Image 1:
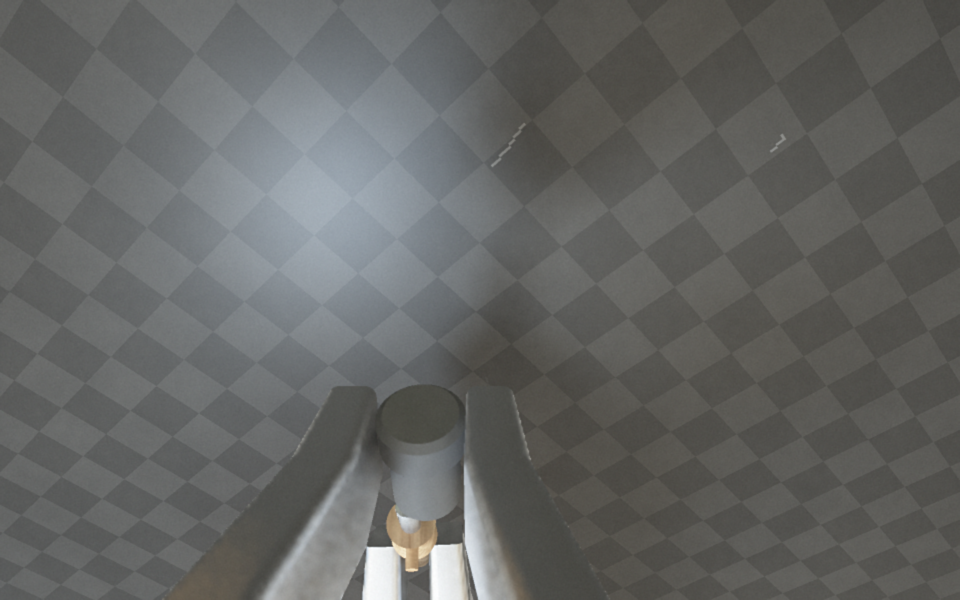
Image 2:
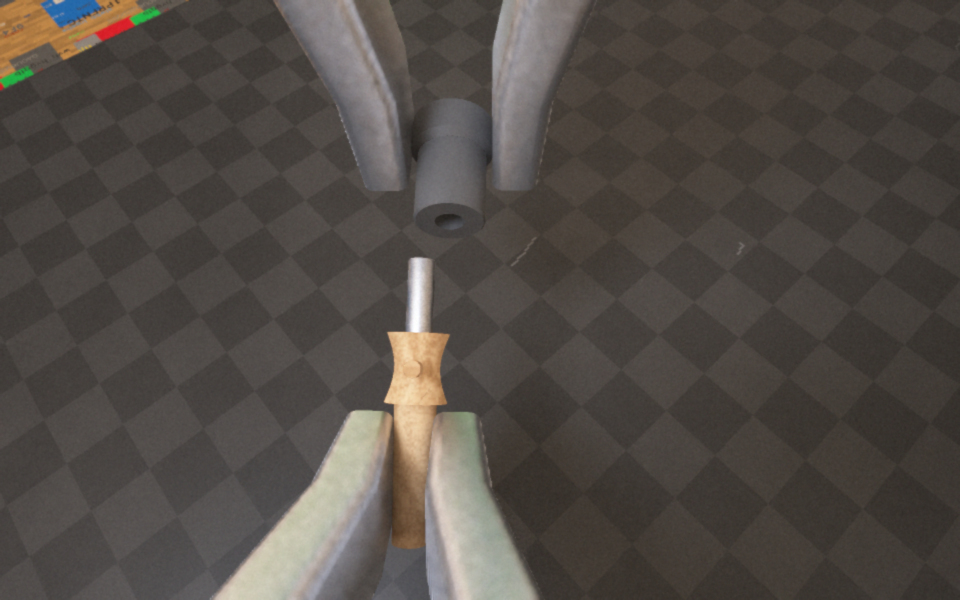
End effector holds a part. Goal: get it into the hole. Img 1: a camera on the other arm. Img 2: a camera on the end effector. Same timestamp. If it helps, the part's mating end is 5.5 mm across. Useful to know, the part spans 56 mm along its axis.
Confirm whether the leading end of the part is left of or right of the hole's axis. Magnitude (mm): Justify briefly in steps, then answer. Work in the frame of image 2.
Tip at (422, 259), hole at (449, 221)
Gap along the axis ≈ 8.2 mm
Pushed straight in, it lands at (424, 225)
Its miss has a component of 25.2 px left
Scale that way ≈ 4.78 px/mm
Offset = 25.2 / 4.78 = 5.3 mm
Answer: Left, 5.3 mm
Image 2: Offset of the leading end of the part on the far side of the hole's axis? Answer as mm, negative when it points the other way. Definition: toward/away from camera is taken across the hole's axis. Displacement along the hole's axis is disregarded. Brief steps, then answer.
Image 2: tip at (422, 259), hole at (449, 221)
Image 1: tip at (406, 506), hole at (427, 491)
Let g be the gap along the axis, d the offset away from image 2's camera, and s the offset to the right in image 2
s ≈ -5.3 mm
In image 2 it looks 8.0 mm out along the axis: 0.86 g + 0.52 d + 0.01 s = 8.0
In image 1 it looks 2.7 mm out along the axis: 0.56 g - 0.83 d + 0.03 s = 2.7
Solving: g = 8.1 mm, d = 2.0 mm
Answer: +2.0
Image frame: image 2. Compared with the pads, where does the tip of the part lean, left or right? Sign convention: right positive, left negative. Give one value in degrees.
+1
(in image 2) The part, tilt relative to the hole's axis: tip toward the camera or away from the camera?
Toward
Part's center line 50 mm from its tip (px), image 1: (418, 551)
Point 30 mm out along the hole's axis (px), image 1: (434, 560)
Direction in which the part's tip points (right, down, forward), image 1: [0.03, -0.57, -0.82]
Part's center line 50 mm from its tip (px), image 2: (410, 511)
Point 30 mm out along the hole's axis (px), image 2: (444, 359)
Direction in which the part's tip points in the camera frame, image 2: [0.03, -0.99, 0.10]
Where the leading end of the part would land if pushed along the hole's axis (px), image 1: (404, 485)
